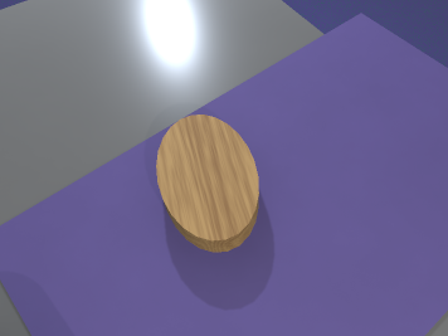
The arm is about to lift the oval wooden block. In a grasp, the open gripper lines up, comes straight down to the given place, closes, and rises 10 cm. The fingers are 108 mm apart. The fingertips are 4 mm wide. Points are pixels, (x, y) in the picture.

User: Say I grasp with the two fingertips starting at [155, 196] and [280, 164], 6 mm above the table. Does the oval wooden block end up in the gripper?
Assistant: Yes.
